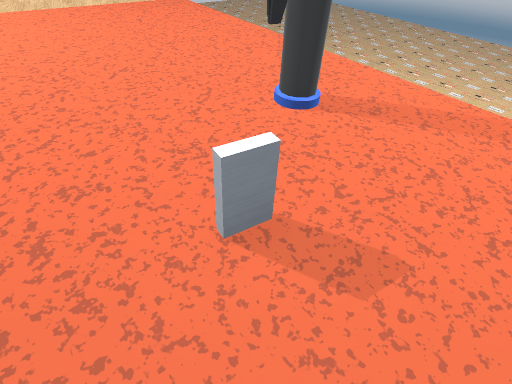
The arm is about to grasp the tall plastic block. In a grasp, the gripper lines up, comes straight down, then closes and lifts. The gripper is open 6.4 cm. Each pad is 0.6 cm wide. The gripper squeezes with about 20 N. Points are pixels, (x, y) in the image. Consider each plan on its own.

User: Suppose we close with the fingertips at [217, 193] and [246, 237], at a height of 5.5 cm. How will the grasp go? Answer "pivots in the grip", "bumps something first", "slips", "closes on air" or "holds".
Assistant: bumps something first

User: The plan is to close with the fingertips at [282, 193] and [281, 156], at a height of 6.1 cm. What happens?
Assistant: A finger catches its edge, and pushes it aside.

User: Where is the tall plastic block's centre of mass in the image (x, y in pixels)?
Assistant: [245, 187]

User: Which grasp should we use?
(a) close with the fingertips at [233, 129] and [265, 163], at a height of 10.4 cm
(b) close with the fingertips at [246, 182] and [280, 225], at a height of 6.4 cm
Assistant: (a)

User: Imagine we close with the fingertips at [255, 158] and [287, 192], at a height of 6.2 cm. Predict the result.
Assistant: It's held firmly, and lifts cleanly.

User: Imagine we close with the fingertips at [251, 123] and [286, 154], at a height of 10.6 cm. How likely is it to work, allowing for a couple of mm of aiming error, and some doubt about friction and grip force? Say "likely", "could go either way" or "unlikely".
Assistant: could go either way

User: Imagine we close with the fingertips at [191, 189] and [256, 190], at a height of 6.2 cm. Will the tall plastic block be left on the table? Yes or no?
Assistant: Yes

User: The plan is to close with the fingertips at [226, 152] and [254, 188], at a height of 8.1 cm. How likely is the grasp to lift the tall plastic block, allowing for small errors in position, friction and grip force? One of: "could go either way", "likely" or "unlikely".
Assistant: likely

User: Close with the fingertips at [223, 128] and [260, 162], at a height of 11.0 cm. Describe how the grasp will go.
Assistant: The fingers miss it, and close on air.
